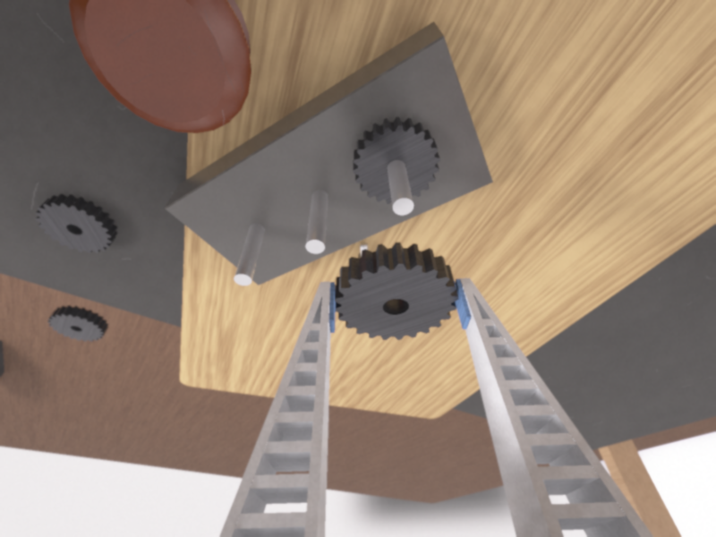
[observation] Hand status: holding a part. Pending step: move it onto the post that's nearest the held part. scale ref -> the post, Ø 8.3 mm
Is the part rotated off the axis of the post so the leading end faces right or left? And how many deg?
0.4° right
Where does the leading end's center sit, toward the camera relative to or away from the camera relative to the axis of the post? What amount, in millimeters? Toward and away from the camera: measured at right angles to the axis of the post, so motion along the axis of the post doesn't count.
4.4 mm away
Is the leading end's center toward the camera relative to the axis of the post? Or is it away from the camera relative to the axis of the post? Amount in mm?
4.4 mm away
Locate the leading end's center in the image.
[393, 285]
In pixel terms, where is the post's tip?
[403, 206]
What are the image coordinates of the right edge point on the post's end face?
[413, 205]
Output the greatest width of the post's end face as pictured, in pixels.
21
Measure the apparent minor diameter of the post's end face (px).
17
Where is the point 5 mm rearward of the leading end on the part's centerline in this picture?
[394, 297]
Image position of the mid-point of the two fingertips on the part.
[394, 286]
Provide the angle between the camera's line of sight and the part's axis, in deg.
49.5
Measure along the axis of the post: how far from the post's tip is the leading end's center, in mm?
36.1 mm
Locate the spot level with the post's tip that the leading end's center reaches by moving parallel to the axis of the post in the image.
[385, 218]
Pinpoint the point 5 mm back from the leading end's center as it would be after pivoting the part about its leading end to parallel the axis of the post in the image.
[394, 297]
